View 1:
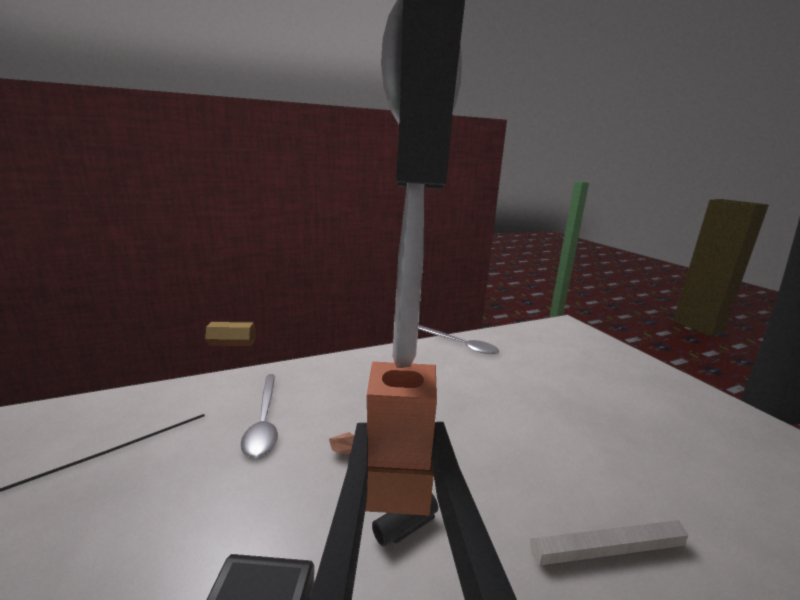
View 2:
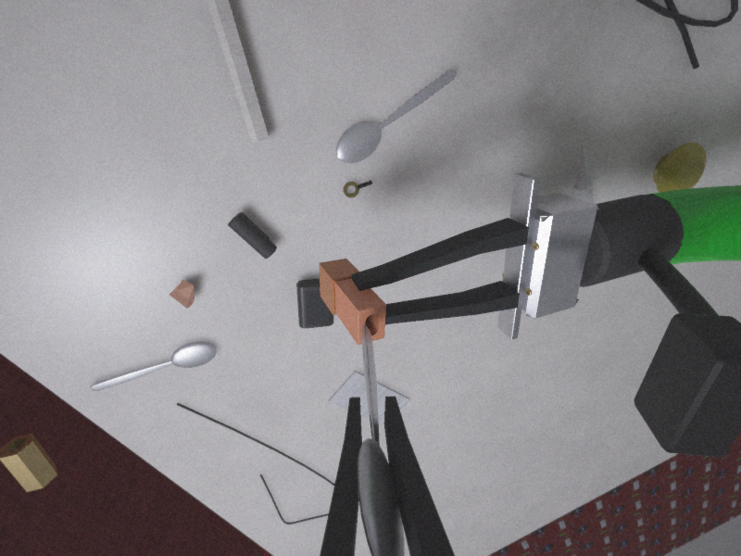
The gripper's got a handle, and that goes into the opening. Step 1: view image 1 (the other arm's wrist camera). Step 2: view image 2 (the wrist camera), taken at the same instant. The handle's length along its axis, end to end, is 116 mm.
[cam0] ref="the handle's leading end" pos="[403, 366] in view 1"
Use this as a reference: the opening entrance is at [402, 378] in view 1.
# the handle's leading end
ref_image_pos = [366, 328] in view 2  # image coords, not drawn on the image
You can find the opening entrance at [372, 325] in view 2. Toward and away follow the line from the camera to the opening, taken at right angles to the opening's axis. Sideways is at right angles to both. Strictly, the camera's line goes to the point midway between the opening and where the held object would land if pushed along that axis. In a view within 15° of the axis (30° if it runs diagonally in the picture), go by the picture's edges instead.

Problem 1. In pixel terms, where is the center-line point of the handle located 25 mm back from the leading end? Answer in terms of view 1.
[408, 294]
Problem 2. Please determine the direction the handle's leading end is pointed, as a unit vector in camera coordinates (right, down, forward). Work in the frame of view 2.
[-0.06, -0.43, 0.90]
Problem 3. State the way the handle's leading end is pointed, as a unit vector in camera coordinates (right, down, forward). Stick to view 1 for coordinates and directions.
[-0.06, 0.98, 0.18]
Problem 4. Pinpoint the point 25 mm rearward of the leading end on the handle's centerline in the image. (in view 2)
[368, 357]
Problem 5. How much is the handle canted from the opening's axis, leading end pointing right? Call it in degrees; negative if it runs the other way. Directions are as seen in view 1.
-1
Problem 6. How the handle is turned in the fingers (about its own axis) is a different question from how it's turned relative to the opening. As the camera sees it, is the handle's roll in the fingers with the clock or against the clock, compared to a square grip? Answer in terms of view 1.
against the clock
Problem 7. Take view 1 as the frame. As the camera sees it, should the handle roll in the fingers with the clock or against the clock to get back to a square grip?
with the clock
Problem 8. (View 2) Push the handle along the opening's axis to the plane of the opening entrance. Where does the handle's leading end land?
[365, 326]
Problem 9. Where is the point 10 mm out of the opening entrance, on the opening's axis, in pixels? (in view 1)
[403, 355]
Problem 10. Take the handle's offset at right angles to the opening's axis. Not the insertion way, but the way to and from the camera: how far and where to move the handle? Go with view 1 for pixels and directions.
4 mm closer to the camera
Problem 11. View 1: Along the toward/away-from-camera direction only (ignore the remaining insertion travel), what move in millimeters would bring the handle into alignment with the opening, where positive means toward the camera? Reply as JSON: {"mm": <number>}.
{"mm": 4}
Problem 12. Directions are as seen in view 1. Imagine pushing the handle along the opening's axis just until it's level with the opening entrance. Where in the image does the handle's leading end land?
[403, 370]
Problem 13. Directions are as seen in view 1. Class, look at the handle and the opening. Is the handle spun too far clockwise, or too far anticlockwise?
anticlockwise
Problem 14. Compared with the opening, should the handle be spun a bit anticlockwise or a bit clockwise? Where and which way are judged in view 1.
clockwise
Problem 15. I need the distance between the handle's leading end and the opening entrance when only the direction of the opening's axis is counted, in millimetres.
2
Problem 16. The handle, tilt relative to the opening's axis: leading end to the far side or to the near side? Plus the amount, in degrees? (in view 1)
22 degrees to the near side
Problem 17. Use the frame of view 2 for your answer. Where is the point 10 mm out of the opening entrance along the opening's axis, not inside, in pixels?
[380, 335]
